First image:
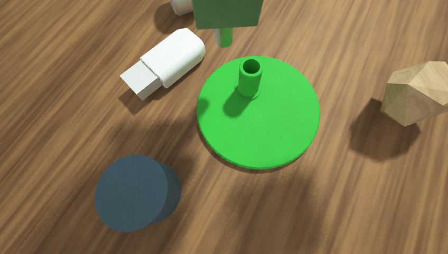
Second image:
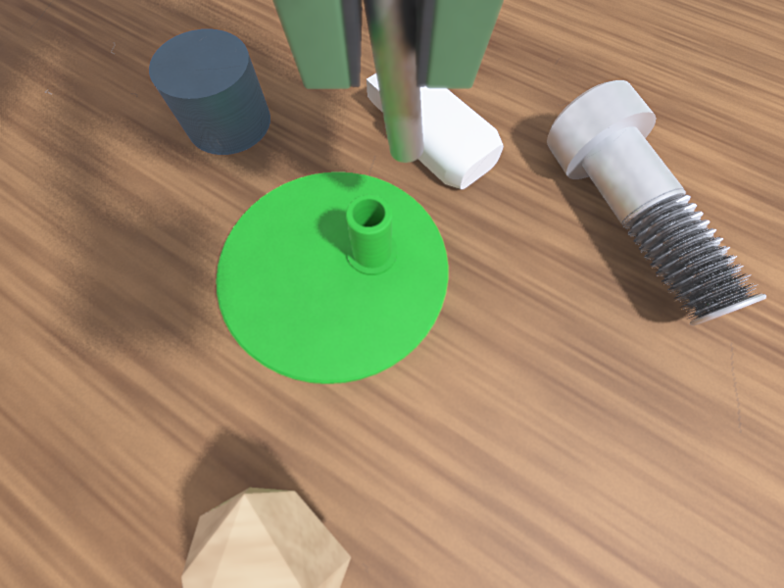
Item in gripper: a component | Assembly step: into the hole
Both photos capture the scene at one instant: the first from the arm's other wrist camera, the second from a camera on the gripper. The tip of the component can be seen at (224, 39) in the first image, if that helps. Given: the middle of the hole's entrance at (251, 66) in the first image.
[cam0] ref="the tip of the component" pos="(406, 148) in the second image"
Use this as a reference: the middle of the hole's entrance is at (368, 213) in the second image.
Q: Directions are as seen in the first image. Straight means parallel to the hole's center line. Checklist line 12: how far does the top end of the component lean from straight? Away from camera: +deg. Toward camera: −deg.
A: -7°
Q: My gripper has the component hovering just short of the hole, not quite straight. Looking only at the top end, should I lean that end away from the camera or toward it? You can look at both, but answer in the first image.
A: Away from the camera.
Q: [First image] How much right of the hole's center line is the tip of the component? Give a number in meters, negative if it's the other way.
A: -0.0153
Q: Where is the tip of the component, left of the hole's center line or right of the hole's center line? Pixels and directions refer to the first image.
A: Left
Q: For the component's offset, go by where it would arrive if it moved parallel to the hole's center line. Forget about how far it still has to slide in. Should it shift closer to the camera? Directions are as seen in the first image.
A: Yes
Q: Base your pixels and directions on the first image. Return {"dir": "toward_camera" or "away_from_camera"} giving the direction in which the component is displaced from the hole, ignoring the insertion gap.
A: {"dir": "away_from_camera"}
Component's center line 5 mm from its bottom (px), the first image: (224, 33)
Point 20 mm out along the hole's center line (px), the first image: (255, 40)
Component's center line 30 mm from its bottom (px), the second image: (394, 42)
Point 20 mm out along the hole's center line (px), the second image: (364, 166)
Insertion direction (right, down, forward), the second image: [0.00, 0.36, 0.93]
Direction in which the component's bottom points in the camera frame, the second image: [0.13, 0.35, 0.93]
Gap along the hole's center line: 0.0104 m
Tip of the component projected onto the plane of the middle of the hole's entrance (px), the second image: (405, 173)
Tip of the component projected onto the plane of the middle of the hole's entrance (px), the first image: (224, 52)
